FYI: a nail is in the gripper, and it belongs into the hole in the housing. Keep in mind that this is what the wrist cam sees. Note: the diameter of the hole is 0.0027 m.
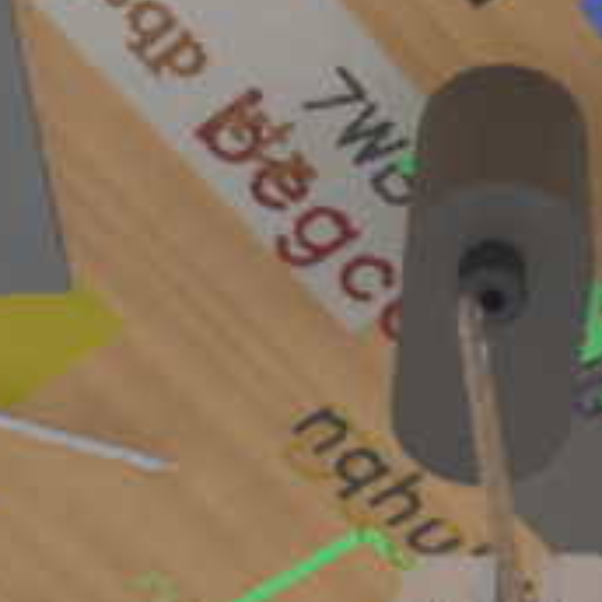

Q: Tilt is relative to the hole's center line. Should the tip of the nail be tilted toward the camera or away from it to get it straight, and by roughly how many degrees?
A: Toward the camera, 2°
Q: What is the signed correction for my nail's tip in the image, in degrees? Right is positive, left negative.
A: 6°
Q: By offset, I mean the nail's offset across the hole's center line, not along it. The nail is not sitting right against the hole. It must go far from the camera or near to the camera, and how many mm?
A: Far from the camera, by 1.3 mm.
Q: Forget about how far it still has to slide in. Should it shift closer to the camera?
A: No
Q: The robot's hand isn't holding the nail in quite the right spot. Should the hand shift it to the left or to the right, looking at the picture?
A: It should shift it to the right.
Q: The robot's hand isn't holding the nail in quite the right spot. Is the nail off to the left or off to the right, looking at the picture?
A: It's off to the left.
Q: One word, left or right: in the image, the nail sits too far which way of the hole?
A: left
